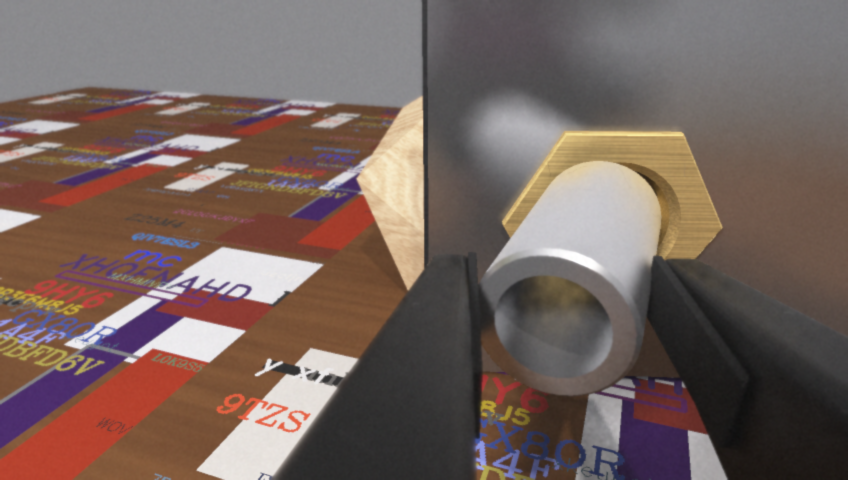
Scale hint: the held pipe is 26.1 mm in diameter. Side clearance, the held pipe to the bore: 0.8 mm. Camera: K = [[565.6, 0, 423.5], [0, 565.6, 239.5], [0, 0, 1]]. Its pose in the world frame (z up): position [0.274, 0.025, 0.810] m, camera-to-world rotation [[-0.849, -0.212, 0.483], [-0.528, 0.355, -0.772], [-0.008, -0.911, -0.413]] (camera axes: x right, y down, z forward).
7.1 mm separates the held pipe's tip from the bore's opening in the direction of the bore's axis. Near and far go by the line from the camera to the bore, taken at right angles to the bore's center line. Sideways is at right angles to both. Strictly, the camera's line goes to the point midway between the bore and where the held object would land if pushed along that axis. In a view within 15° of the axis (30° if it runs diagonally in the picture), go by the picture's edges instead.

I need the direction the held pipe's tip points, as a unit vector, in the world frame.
[0.14, -0.99, 0.00]
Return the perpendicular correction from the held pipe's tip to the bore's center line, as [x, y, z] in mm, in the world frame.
[-4.7, -2.5, -5.1]
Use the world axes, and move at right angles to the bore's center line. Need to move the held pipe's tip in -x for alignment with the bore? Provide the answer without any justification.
Yes
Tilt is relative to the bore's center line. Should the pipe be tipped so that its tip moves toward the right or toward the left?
Its tip should move toward the left.
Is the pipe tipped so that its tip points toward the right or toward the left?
Its tip points toward the right.
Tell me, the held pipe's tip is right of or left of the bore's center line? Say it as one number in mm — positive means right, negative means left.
-1.6
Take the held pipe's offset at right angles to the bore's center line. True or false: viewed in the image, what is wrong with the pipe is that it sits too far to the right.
False
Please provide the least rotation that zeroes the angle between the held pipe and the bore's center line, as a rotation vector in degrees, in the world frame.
[0, 0, 20]
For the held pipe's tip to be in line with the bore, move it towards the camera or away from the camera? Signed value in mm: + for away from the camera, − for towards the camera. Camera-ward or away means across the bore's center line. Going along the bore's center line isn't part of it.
7.2
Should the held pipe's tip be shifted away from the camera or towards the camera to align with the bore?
Away
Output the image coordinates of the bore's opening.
[611, 226]
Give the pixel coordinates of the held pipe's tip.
[598, 217]
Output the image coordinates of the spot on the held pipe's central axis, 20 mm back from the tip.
[582, 253]
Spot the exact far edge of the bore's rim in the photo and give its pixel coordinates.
[637, 270]
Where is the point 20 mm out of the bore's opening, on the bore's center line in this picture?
[635, 264]
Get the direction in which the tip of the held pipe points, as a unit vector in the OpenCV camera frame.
[0.40, -0.38, 0.83]
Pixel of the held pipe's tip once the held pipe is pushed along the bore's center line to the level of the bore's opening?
[591, 206]
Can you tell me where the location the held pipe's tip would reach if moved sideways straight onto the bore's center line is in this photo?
[619, 239]
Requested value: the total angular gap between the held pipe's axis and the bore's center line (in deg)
20
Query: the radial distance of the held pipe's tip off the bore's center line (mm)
7.4
